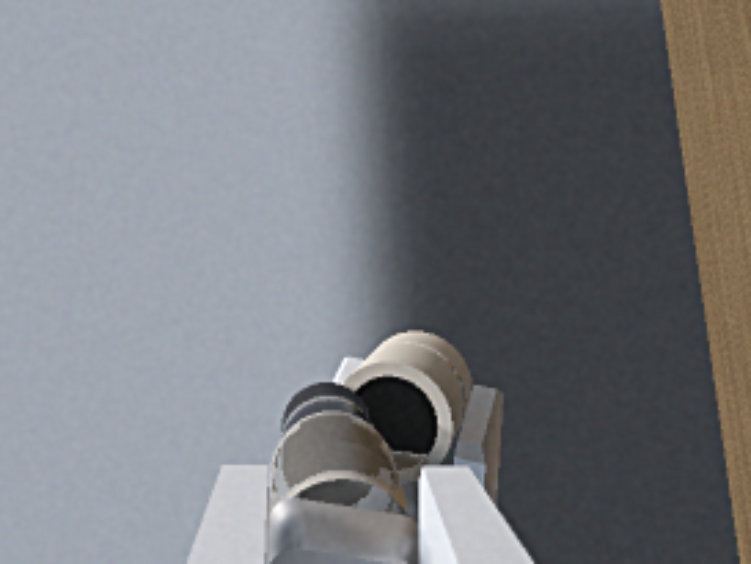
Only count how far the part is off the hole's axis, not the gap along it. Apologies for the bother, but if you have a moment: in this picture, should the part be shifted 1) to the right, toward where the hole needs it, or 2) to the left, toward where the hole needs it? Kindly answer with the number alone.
1
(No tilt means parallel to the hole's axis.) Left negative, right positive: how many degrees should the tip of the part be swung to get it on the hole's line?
16°
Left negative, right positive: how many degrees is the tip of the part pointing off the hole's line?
-16°
